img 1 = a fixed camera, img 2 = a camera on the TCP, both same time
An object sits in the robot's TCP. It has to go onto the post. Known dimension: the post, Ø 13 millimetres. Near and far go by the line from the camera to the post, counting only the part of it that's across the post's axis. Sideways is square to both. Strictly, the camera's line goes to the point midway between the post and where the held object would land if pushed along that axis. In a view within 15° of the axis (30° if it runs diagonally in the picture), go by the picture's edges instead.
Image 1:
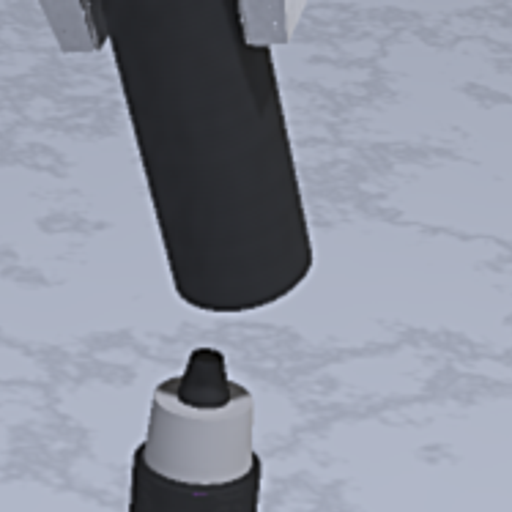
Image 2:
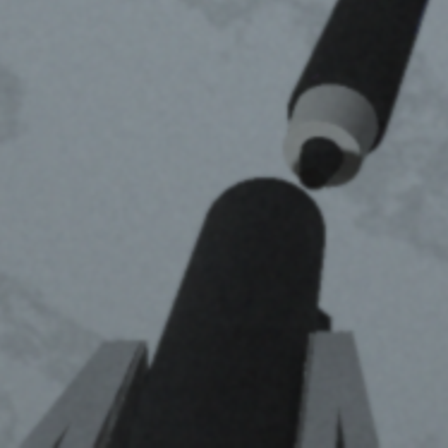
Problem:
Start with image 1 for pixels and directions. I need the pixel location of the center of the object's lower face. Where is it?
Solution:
[243, 269]
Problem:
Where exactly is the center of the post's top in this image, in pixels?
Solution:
[207, 355]
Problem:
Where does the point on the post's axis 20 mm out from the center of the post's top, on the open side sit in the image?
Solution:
[222, 192]
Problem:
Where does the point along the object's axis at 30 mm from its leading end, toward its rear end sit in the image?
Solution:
[188, 36]
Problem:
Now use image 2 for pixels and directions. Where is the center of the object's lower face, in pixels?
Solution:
[264, 234]
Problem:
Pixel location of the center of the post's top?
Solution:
[312, 179]
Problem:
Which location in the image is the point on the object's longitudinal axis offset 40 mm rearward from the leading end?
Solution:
[217, 433]
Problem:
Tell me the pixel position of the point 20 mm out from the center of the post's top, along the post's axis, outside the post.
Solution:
[268, 287]
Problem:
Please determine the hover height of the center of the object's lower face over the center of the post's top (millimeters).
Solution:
11.3 mm
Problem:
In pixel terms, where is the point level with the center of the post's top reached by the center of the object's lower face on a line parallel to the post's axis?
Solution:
[289, 177]
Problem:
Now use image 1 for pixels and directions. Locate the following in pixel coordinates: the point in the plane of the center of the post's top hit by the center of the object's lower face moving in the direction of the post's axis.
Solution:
[234, 360]
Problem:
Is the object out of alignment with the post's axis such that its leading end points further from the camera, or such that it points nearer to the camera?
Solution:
further
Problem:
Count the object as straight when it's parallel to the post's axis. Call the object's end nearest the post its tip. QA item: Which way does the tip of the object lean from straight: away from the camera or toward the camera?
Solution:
The tip leans 13° away from the camera.
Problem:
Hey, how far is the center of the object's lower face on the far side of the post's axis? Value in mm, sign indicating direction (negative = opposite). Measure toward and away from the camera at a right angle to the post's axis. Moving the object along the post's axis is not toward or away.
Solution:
-0.8
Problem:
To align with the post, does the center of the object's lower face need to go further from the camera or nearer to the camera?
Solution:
further
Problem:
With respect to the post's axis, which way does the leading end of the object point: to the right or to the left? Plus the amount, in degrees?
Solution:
right, 16°
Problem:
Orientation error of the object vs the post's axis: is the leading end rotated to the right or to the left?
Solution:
right
